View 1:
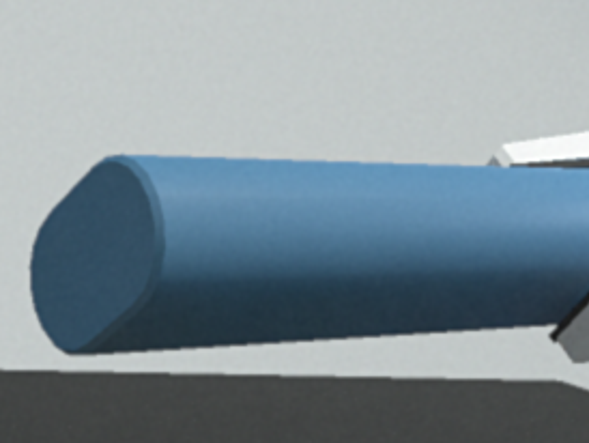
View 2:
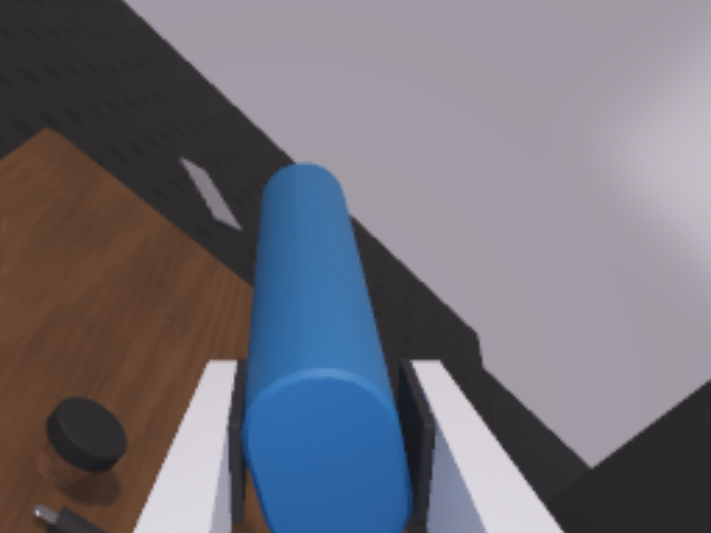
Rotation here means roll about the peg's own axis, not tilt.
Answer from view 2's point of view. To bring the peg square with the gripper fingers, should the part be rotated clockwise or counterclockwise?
clockwise
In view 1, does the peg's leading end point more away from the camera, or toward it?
toward
